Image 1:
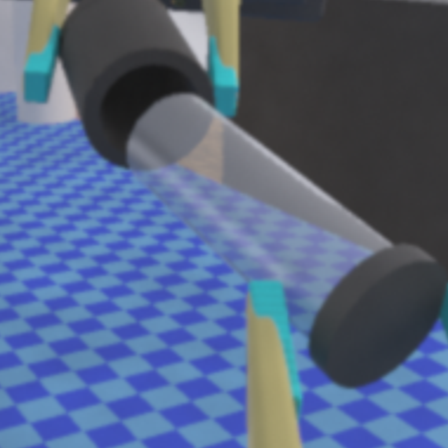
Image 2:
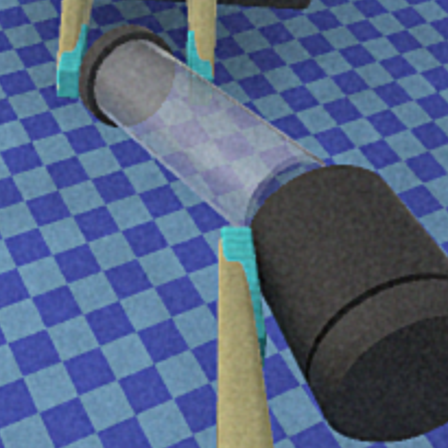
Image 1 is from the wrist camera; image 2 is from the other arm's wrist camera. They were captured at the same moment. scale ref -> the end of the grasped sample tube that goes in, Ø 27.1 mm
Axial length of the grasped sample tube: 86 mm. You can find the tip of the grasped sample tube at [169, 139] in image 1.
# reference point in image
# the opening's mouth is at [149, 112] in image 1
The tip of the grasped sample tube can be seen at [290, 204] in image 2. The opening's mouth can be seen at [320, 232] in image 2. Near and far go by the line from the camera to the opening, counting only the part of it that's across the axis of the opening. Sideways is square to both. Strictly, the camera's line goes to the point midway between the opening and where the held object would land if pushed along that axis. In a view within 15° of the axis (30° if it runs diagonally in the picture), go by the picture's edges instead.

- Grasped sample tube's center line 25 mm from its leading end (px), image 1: [221, 184]
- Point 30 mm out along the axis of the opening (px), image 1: [176, 166]
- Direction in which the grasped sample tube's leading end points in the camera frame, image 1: [-0.52, -0.55, 0.66]
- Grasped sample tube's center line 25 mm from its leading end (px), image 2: [232, 159]
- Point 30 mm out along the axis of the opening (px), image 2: [277, 165]
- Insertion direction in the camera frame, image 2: [0.24, 0.58, -0.78]
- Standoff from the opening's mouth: 13.9 mm
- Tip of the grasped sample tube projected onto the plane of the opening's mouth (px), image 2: [311, 237]
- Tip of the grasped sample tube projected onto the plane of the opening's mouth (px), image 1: [157, 115]
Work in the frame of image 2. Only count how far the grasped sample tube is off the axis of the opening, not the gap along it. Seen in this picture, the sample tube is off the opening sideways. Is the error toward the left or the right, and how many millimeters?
Toward the left, 2.5 mm
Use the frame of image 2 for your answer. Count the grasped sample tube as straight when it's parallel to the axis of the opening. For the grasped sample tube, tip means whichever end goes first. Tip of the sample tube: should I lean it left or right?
Left.
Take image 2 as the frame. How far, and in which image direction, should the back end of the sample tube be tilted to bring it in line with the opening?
16° to the right
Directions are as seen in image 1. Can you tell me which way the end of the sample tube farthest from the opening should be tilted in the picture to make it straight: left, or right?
Left
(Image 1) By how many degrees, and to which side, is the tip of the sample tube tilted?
16° to the left
